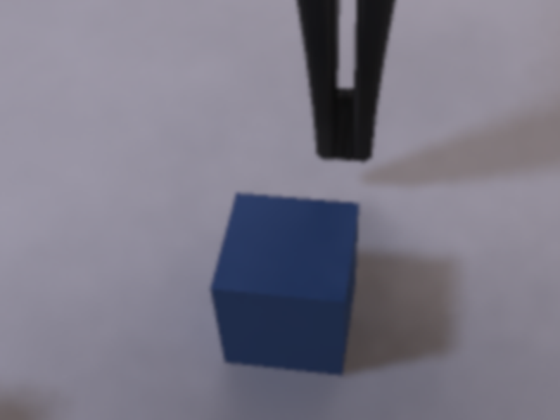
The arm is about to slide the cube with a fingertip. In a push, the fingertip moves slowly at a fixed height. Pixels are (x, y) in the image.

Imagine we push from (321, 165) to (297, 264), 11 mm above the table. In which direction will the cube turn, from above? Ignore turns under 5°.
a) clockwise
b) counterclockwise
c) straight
c
